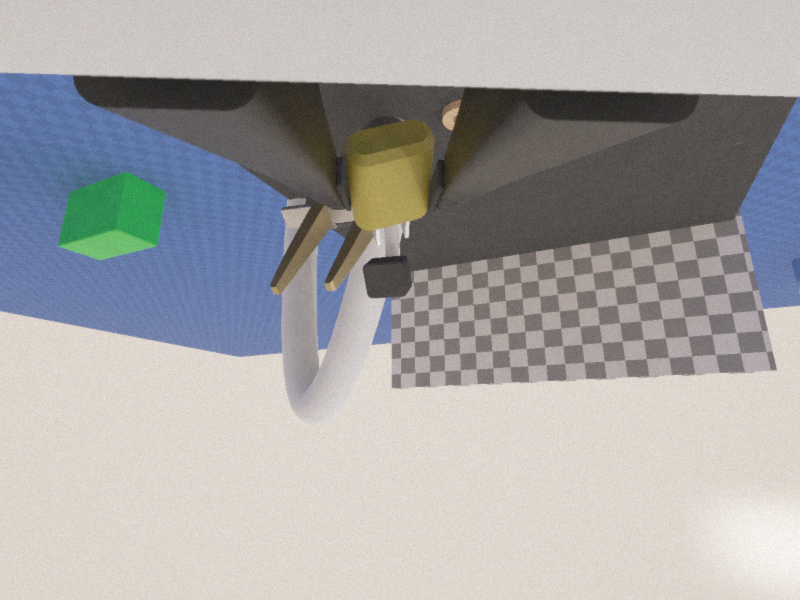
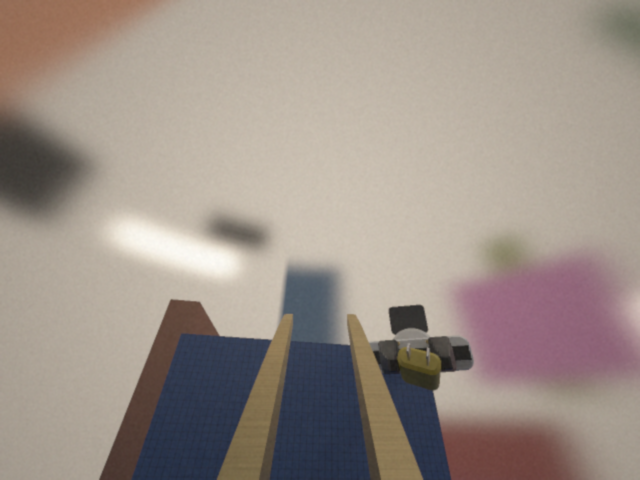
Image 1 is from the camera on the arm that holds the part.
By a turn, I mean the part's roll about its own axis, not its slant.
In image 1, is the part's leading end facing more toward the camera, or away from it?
away

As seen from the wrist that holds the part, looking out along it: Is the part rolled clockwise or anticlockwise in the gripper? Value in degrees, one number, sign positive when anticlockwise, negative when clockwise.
18.4
